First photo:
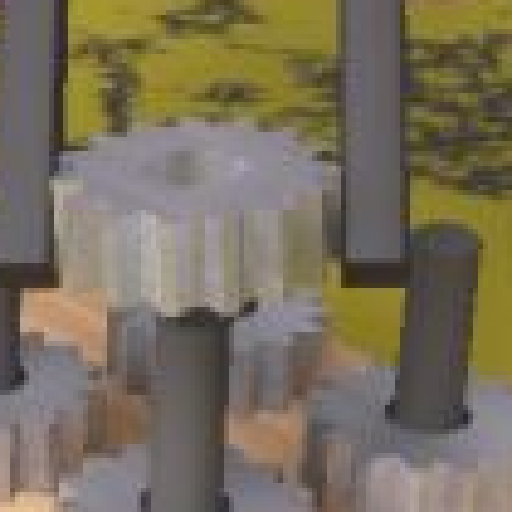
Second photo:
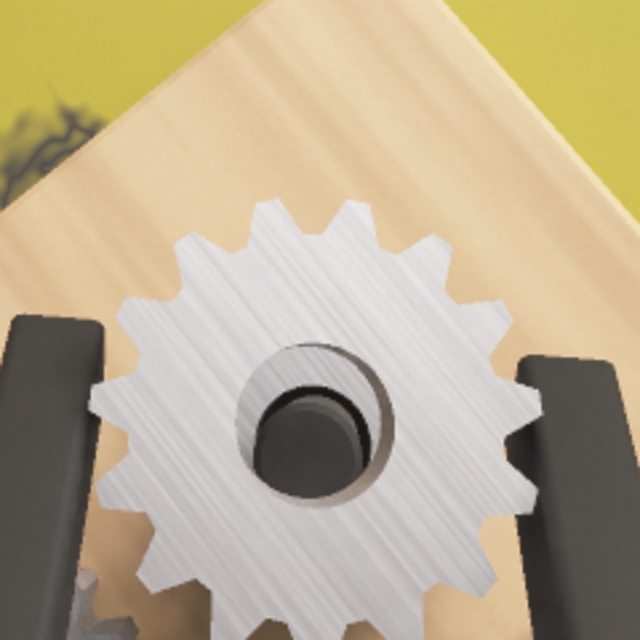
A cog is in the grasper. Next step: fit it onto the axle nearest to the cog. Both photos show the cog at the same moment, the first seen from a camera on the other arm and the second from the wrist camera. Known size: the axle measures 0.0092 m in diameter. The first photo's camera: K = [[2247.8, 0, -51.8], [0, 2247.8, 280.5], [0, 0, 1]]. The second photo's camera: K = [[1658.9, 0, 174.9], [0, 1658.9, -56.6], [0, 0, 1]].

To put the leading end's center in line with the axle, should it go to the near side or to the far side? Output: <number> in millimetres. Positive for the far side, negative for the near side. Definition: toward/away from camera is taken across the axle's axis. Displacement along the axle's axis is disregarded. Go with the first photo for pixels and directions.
3.3
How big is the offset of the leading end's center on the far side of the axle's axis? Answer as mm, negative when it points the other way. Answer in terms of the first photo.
-3.3
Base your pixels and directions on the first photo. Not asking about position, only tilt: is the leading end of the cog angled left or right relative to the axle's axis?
Right
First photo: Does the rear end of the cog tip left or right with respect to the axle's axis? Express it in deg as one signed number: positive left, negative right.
4
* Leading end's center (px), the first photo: [197, 255]
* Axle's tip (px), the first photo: [194, 313]
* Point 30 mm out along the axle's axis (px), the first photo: [206, 73]
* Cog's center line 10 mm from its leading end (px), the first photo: [194, 175]
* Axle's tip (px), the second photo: [307, 459]
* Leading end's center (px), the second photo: [307, 421]
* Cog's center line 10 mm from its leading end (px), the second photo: [314, 424]
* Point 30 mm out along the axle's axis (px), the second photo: [298, 483]
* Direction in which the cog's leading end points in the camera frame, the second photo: [0.03, 0.26, 0.97]
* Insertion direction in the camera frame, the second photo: [0.10, 0.25, 0.96]
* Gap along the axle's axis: 8.9 mm
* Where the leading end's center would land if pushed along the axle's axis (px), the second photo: [309, 418]
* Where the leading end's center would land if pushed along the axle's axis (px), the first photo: [193, 325]
